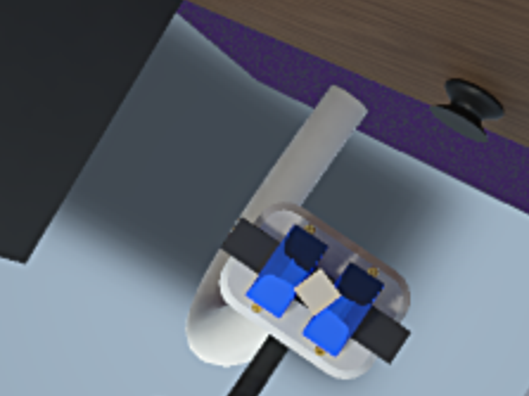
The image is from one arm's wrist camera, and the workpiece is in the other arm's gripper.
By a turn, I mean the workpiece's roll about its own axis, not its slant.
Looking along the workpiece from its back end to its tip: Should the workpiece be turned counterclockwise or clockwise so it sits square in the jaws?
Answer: clockwise
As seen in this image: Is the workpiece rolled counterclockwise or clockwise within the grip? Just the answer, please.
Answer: clockwise
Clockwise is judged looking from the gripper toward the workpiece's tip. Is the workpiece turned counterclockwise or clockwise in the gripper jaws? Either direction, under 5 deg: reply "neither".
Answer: counterclockwise
